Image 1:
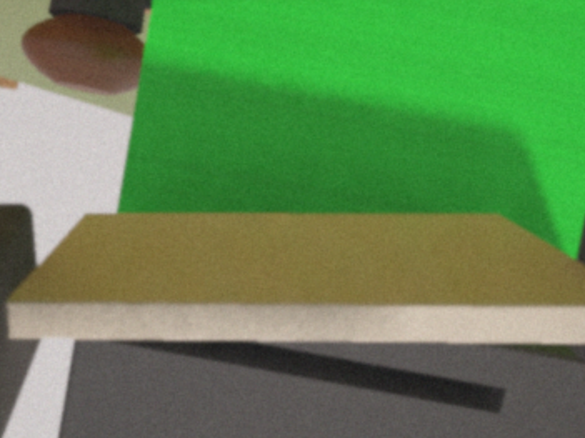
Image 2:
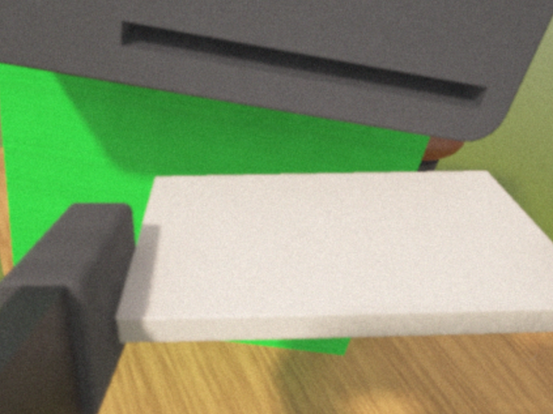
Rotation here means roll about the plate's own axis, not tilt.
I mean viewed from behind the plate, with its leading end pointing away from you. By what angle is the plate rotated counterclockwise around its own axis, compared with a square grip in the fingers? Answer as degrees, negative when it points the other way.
0.2
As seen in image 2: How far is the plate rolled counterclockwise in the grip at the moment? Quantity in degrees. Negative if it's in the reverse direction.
0.2
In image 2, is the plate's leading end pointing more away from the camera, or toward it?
away
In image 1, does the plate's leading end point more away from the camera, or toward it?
away
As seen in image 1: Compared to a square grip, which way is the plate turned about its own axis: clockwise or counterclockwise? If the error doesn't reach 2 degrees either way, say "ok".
ok
